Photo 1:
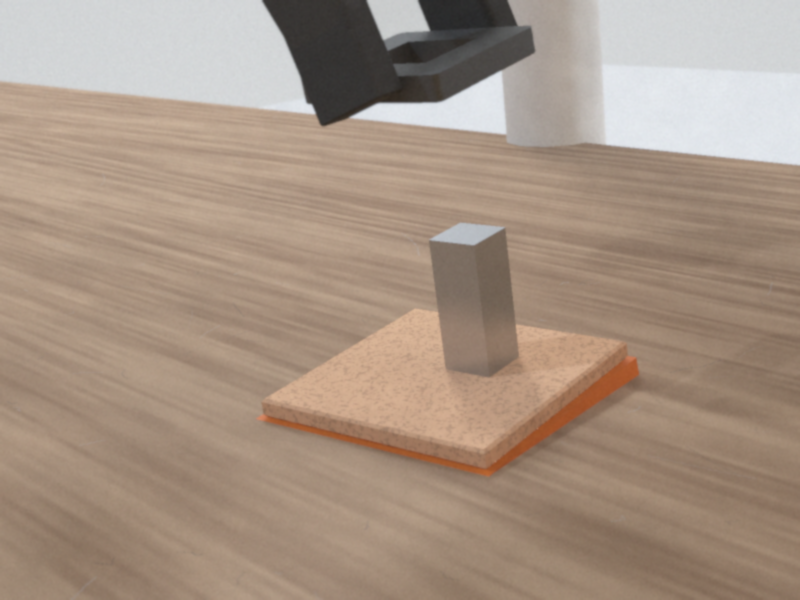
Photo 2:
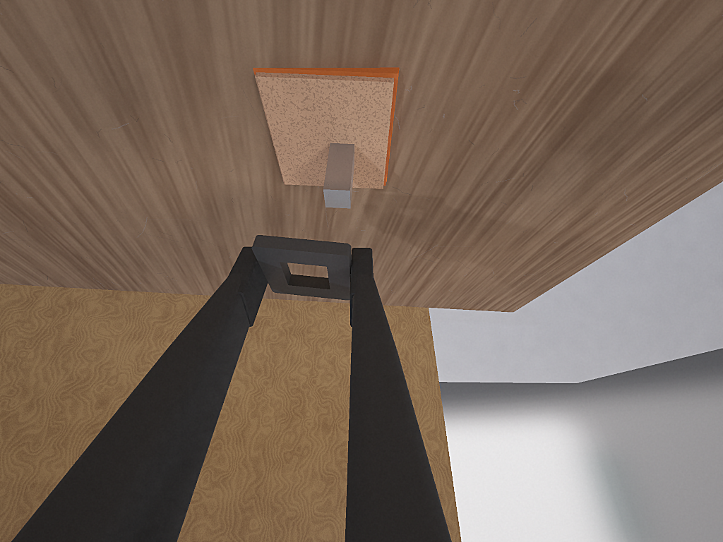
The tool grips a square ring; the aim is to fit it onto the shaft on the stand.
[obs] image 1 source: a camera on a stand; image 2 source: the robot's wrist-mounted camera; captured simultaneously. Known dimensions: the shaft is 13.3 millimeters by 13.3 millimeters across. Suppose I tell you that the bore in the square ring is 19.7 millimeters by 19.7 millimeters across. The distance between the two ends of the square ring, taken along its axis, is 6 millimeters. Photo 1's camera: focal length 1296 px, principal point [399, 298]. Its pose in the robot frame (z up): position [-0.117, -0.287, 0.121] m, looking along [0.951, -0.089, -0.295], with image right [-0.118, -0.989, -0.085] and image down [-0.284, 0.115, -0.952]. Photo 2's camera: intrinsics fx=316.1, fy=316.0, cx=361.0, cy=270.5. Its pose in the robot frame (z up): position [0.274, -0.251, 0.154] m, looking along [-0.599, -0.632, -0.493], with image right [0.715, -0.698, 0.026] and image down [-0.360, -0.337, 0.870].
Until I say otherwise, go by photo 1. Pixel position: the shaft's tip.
[467, 233]

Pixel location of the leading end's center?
[421, 78]

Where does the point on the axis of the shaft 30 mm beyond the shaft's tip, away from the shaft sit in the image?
[452, 111]

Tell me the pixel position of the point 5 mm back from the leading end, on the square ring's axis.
[417, 56]

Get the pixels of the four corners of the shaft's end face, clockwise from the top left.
[428, 239], [460, 222], [505, 227], [474, 245]

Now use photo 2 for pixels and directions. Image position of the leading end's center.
[308, 265]

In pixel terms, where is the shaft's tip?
[337, 199]

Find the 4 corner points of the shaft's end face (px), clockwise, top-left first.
[323, 189], [350, 190], [350, 208], [325, 207]

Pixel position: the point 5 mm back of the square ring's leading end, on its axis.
[306, 274]

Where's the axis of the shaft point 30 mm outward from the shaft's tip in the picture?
[331, 248]

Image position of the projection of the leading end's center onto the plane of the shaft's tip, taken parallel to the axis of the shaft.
[319, 197]

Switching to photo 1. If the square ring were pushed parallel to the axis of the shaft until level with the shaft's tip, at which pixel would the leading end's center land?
[442, 245]

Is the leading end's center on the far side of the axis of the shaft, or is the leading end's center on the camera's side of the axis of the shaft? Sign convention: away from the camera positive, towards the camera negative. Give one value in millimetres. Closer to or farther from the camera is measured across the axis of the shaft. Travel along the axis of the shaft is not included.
-7

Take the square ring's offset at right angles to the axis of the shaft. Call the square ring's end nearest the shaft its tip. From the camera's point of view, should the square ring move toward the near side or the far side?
Toward the far side.

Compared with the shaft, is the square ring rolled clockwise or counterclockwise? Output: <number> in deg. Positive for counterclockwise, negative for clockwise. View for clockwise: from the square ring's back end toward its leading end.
0

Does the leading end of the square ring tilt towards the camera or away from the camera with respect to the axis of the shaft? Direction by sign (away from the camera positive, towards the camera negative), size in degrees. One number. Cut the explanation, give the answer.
+1

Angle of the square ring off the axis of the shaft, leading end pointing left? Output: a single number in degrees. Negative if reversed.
-4

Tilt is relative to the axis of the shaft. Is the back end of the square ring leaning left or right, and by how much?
Left, 4°

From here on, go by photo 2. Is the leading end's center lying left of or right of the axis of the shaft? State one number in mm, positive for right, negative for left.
-9
